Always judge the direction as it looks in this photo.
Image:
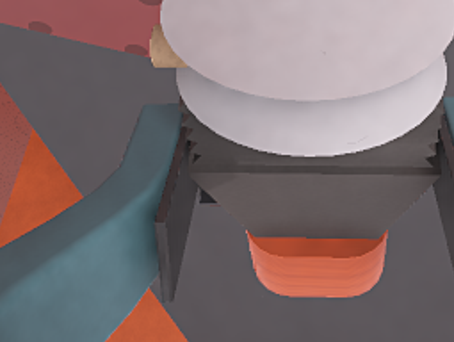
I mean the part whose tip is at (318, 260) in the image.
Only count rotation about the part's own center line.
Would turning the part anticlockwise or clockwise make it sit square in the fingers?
anticlockwise
